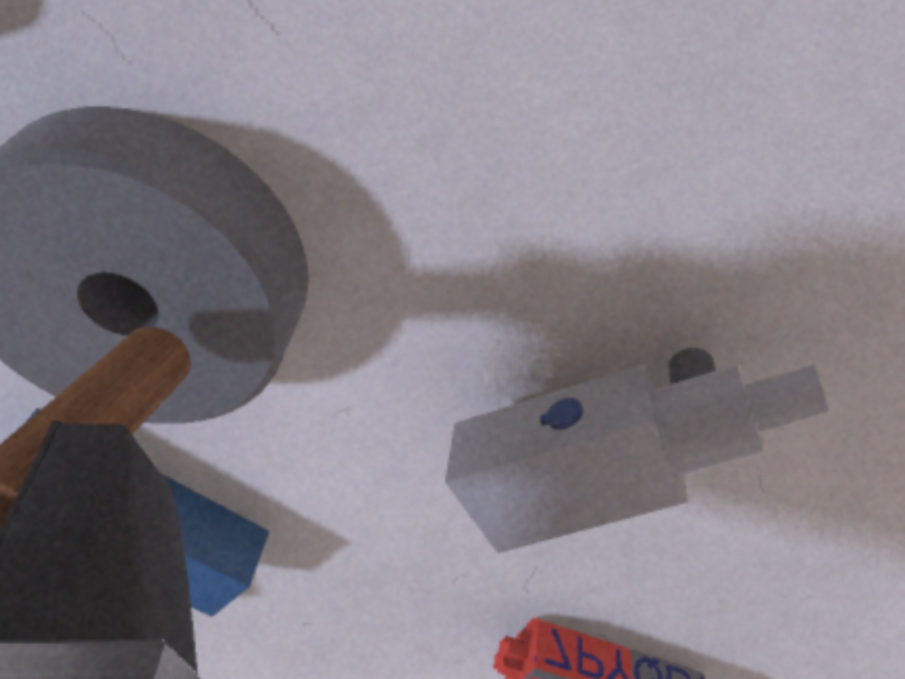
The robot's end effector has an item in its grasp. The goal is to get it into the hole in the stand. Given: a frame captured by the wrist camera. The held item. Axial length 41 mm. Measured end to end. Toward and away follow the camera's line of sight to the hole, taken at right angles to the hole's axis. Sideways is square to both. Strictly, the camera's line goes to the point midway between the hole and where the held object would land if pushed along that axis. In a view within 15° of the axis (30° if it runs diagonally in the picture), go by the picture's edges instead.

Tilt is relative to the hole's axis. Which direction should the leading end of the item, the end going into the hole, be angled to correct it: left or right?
left
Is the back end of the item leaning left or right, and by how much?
Left, 9°
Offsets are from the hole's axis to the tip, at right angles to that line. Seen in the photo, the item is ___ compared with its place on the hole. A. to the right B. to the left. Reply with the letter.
A
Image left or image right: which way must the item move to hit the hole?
Image left
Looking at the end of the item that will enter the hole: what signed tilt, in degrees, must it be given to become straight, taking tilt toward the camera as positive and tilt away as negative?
11°
